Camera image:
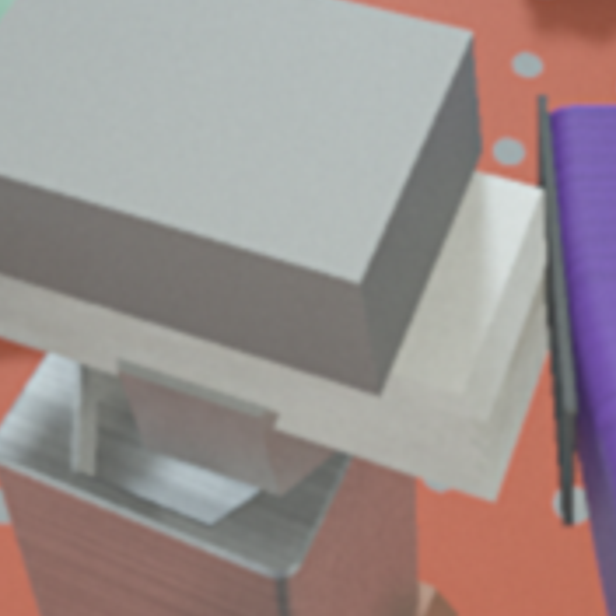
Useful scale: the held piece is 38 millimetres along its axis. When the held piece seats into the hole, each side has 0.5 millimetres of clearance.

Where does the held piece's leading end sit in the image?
(268,366)
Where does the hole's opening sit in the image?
(205,383)
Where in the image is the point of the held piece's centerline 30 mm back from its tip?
(214,158)
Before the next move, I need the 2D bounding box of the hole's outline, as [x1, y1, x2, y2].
[77, 267, 335, 515]
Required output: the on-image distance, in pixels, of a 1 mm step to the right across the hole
11.5
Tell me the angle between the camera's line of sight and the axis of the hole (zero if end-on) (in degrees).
32.7°
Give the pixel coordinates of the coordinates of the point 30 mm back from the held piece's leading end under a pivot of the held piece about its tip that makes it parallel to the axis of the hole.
(241,140)
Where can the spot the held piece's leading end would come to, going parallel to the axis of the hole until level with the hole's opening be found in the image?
(271,396)
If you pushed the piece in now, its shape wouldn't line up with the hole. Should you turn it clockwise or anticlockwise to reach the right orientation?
Turn it clockwise.
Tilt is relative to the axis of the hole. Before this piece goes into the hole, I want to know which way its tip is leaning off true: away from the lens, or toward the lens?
Away from the lens
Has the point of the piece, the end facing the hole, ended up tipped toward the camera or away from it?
Away from it
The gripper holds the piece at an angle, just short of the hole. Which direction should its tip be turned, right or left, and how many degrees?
Left, 4.2 degrees
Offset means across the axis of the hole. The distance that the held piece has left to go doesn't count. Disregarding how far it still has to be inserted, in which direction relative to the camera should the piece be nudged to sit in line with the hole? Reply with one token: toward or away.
away
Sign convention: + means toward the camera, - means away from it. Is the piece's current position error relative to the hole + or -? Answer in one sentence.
The error is +.
